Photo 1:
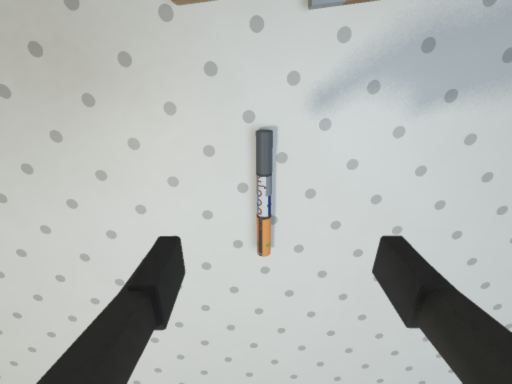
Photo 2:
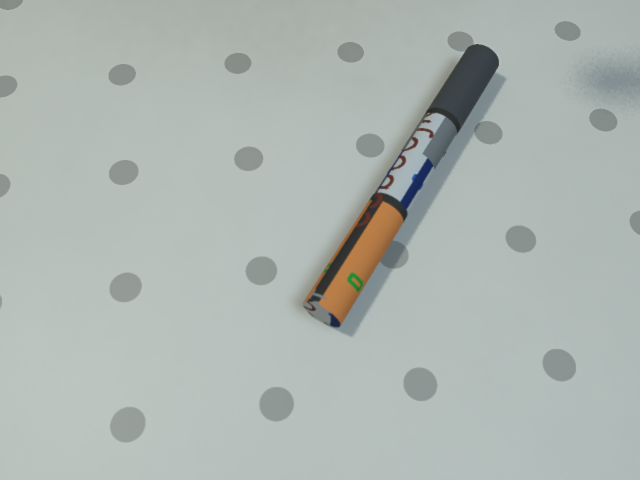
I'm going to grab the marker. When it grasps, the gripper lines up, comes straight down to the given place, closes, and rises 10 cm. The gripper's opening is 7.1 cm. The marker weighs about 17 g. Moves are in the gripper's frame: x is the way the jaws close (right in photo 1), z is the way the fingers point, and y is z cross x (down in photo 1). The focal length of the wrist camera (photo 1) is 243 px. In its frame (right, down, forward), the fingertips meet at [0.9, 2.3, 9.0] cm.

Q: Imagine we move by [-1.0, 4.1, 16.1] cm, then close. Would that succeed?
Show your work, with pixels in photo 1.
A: Open fingertips: [218, 186] and [287, 186]
Their height above the table: 0.5 cm
Way in: clear.
The fingers overlap it by 1.1 cm from their tips.
Width at the pads: 1.6 cm
Once gripped, the pads press on it head-on.
Weight: about 17 g
Center of mass: [264, 198], 1.2 cm horizontally from the middle of where it's gripped
The pads can hold that.
Answer: Yes.

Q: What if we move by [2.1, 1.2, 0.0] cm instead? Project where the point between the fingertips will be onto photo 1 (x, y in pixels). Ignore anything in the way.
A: [333, 280]

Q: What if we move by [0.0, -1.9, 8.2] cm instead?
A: [268, 147]

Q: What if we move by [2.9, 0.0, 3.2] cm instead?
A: [332, 212]

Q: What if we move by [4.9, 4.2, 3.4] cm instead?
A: [355, 274]
